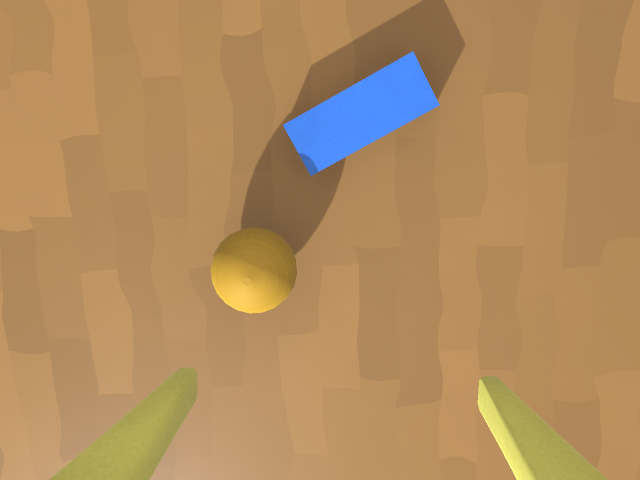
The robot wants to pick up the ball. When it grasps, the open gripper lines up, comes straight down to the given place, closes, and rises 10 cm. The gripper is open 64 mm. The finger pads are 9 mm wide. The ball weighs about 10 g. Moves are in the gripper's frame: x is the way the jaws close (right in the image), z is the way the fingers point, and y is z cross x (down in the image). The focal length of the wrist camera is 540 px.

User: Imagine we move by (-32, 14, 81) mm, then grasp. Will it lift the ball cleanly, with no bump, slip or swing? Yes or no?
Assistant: No
